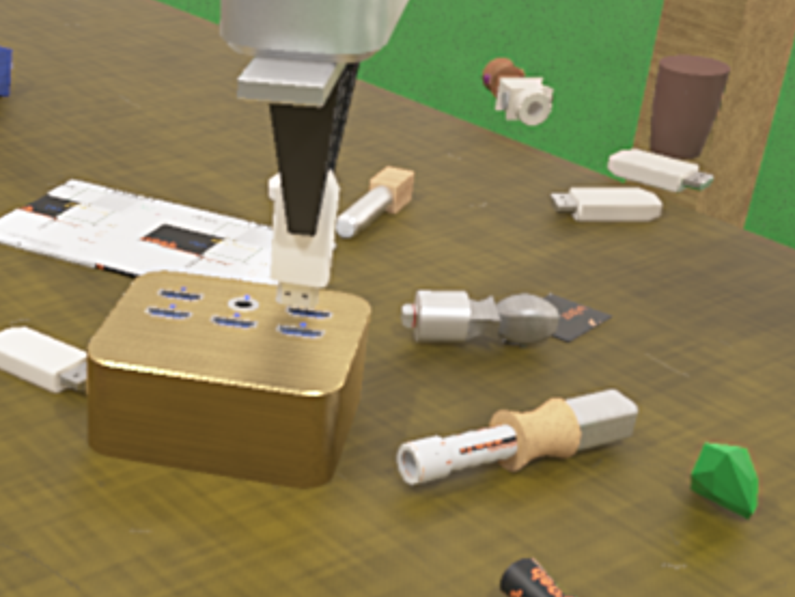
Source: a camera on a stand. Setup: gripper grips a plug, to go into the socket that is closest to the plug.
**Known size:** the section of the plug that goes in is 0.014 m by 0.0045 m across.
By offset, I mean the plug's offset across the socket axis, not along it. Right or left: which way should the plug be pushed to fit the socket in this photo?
It should be pushed to the right.

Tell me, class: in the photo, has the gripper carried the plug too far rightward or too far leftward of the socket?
It has carried it too far leftward.

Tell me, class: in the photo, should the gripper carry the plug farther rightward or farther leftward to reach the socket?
It should carry it farther rightward.
